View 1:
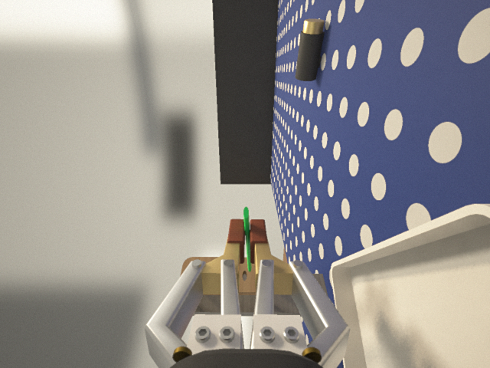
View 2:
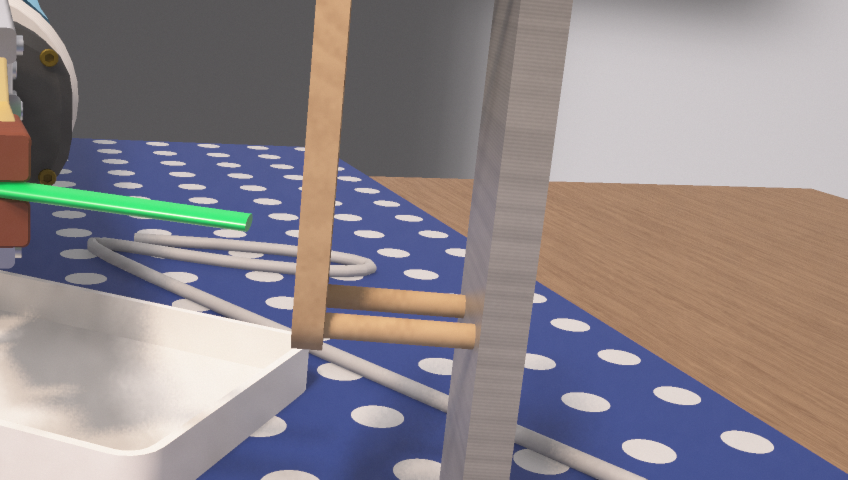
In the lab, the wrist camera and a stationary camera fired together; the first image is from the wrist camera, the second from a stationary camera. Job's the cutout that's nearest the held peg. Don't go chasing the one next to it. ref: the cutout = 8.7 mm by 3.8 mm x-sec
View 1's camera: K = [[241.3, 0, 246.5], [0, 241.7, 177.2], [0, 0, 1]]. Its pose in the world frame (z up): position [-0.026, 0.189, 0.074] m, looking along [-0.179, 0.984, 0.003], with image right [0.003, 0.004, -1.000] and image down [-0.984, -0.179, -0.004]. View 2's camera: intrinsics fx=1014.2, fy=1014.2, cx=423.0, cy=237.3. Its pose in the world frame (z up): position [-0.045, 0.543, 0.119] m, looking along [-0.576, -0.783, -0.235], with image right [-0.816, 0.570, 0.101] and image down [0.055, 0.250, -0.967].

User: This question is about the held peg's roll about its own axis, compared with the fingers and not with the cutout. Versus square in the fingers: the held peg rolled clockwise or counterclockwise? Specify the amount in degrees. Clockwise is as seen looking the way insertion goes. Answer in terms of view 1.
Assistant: counterclockwise, 0.1°
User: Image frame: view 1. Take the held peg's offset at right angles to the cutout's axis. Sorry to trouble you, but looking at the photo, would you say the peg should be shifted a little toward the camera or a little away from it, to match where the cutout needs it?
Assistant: toward
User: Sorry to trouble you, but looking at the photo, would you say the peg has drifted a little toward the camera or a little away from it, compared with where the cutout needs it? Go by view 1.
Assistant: away
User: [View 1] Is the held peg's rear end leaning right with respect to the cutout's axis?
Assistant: no
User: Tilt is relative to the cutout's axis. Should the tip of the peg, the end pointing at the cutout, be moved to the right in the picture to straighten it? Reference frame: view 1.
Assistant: No
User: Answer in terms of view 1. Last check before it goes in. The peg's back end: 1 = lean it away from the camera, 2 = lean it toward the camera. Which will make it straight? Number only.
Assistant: 1
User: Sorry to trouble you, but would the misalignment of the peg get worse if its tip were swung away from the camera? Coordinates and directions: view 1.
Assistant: Yes
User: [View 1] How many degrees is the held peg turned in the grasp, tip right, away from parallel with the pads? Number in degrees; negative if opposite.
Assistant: +2.1
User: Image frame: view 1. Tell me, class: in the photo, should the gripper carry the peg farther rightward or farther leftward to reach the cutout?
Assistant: It should carry it farther leftward.
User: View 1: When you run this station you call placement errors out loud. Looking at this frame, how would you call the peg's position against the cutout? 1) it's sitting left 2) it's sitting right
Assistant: 2
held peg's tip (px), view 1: (249, 267)
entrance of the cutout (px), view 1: (244, 275)
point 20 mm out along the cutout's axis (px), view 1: (244, 263)
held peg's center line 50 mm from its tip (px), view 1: (247, 234)
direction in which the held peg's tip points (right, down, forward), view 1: [0.04, 0.69, 0.72]
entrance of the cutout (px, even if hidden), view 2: (304, 204)
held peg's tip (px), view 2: (248, 222)
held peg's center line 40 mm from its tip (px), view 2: (45, 194)
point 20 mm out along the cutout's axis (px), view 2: (202, 195)
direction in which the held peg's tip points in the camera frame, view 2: [0.99, 0.14, 0.02]
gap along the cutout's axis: 10.4 mm
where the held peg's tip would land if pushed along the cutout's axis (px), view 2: (302, 227)
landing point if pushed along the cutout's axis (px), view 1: (249, 273)
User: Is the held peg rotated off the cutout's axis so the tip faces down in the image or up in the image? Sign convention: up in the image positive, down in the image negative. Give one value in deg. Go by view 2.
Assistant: -3.1
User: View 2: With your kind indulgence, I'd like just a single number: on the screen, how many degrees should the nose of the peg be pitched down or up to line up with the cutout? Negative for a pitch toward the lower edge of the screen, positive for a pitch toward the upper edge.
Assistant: +3.1°
